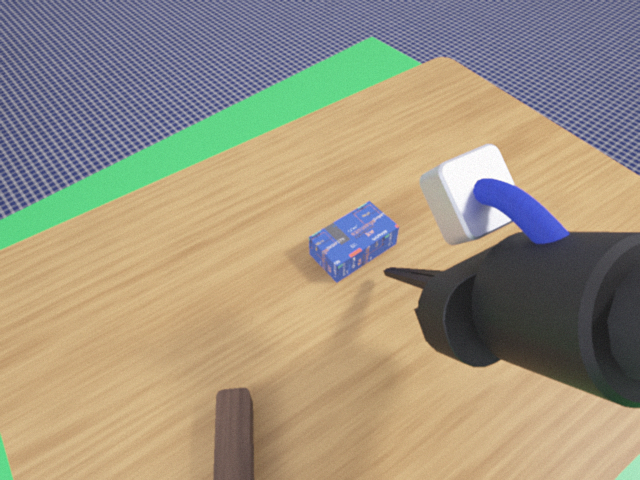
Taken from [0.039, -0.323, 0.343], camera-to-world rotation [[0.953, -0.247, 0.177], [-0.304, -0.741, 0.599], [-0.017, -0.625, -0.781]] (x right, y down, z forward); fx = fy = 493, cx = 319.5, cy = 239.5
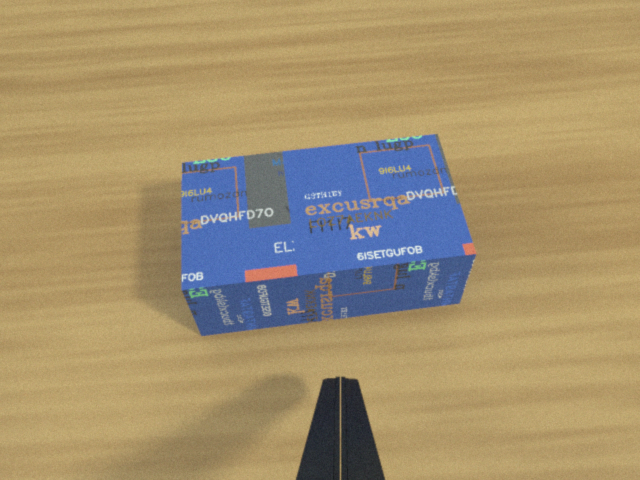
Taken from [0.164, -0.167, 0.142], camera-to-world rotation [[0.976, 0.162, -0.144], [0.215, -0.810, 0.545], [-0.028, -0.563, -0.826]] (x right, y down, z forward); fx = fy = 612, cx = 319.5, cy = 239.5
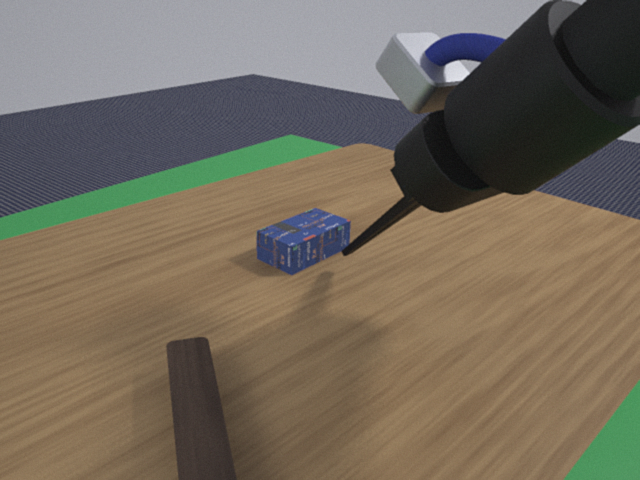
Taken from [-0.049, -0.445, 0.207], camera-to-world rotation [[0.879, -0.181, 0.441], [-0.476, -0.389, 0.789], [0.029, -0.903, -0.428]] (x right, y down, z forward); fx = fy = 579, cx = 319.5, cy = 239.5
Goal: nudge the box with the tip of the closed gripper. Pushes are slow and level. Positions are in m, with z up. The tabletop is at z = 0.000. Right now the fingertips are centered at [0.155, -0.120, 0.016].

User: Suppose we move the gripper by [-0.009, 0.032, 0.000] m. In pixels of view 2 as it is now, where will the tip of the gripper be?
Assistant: [328, 257]

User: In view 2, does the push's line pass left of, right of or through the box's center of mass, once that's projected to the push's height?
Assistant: Through it

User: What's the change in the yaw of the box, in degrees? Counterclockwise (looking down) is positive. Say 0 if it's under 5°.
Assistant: 0
